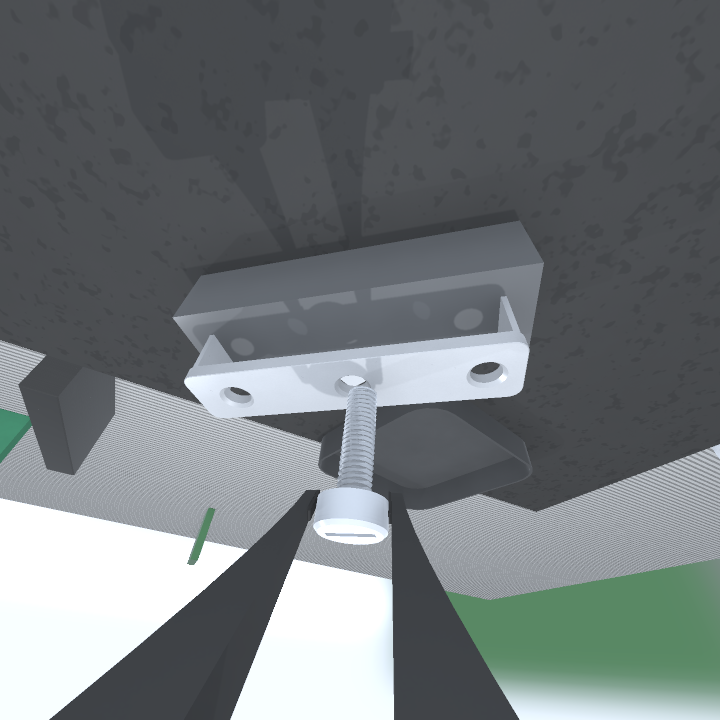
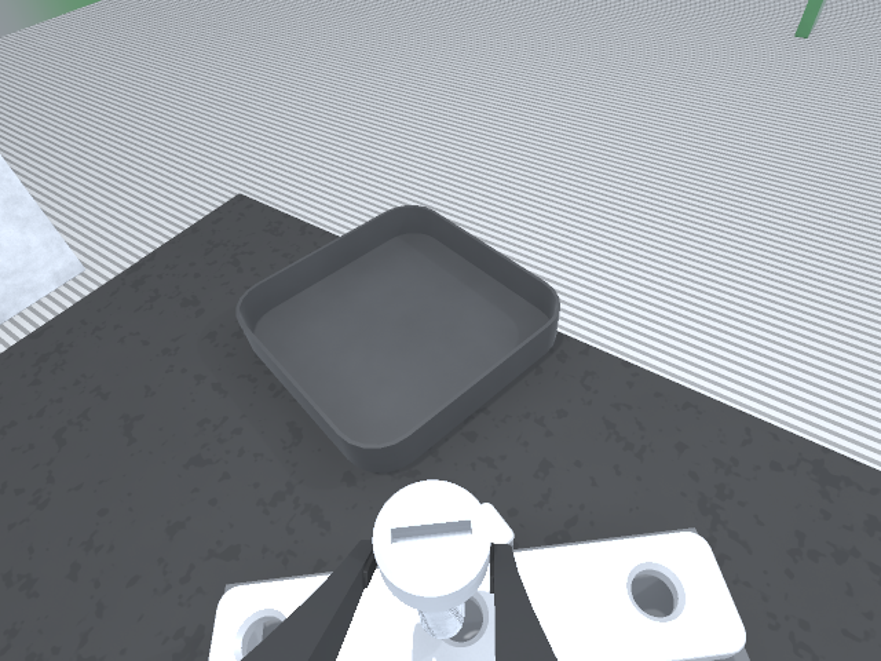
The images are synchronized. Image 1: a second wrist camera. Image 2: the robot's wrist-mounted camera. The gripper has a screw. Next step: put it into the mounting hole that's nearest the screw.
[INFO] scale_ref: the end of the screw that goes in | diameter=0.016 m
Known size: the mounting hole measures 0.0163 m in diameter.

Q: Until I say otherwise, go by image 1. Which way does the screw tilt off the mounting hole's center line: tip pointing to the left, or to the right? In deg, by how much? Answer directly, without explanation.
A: 1° right
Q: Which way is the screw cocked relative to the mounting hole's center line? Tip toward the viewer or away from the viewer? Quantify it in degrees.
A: 2° toward
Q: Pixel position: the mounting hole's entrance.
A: [352, 387]
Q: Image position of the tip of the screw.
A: [362, 394]
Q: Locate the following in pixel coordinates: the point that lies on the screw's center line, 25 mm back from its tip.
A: [359, 436]
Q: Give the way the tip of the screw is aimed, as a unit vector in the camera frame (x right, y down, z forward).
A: [0.08, -0.74, 0.66]
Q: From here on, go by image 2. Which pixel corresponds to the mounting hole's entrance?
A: [460, 615]
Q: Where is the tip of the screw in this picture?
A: [442, 614]
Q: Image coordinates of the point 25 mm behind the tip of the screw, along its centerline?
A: [438, 590]
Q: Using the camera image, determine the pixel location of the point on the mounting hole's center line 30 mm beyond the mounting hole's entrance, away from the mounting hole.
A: [456, 589]
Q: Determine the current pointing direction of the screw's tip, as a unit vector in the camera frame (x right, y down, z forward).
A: [0.04, 0.69, 0.73]
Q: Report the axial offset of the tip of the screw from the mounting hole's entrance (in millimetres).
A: 5.8
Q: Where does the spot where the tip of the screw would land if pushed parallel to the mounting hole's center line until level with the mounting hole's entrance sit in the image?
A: [443, 619]
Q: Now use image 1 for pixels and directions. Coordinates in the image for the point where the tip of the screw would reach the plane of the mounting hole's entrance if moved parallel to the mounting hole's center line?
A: [363, 385]
